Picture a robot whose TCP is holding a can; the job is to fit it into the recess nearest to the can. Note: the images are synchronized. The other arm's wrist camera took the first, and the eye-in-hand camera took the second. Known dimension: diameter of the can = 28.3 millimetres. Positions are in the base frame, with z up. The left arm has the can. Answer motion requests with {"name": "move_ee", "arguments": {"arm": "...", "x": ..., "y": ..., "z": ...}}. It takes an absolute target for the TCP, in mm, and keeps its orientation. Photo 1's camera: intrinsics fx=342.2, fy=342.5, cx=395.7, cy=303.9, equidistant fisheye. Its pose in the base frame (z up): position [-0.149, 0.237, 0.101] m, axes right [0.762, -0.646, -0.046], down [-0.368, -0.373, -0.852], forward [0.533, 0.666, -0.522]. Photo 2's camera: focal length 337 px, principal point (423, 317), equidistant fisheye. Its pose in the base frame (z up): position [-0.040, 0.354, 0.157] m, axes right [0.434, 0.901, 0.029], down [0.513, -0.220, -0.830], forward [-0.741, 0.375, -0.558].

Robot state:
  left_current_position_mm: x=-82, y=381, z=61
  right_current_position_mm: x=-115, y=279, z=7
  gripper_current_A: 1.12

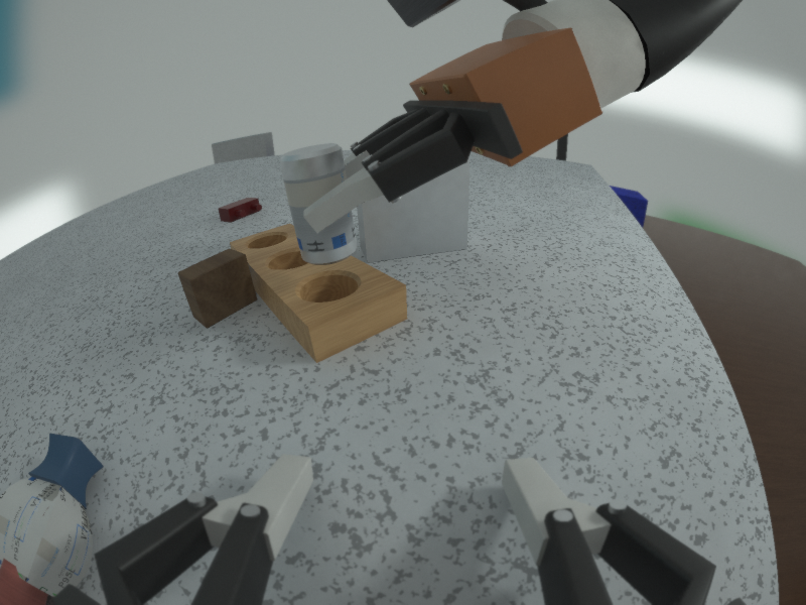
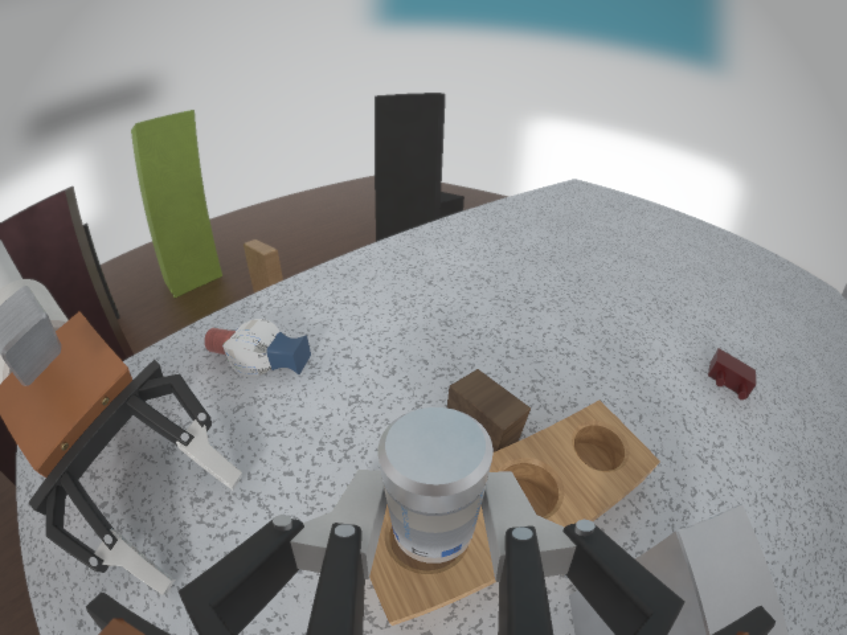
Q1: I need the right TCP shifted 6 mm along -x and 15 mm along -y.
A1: {"name": "move_ee", "arguments": {"arm": "right", "x": -121, "y": 264, "z": 7}}
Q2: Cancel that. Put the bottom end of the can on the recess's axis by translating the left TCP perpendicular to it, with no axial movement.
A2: {"name": "move_ee", "arguments": {"arm": "left", "x": -86, "y": 381, "z": 61}}
